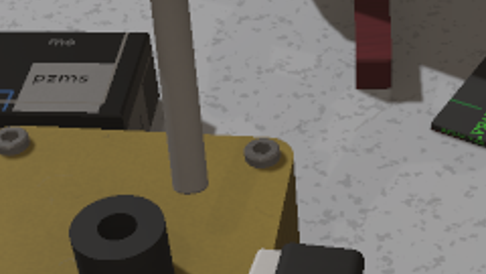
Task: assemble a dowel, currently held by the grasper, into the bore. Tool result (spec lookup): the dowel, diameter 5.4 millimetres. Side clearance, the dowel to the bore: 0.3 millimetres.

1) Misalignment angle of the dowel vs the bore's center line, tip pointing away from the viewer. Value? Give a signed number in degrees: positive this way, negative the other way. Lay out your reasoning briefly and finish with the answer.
If it were straight, the dowel would be seen about 49° from end-on
It's seen about 70° from end-on
Its top leans 70 - 49 = 21° away from the viewer, so its tip points toward the viewer
Answer: -21

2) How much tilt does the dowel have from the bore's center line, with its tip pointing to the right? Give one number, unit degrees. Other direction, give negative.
-3

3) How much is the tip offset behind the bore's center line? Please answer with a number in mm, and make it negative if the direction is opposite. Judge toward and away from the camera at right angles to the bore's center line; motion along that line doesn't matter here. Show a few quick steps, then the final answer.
Tip at [191, 189], bore at [117, 226]
Gap along the axis ≈ 2.4 mm
Pushed straight in, it lands at [192, 200]
Its miss has a component of 11.9 px away from the viewer
Scale that way ≈ 4.34 px/mm
Offset = 11.9 / 4.34 = 2.7 mm
Answer: +2.7

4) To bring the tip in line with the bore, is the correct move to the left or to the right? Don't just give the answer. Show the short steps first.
Tip at [191, 189], bore at [117, 226]
Gap along the axis ≈ 2.4 mm
Pushed straight in, it lands at [192, 200]
Its miss has a component of 79.1 px to the right
Scale that way ≈ 6.63 px/mm
Offset = 79.1 / 6.63 = 11.9 mm
Answer: Left
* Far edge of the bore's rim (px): [115, 213]
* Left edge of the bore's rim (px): [96, 230]
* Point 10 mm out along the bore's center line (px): [106, 176]
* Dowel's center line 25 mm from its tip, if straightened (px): [170, 53]
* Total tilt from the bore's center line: 21°
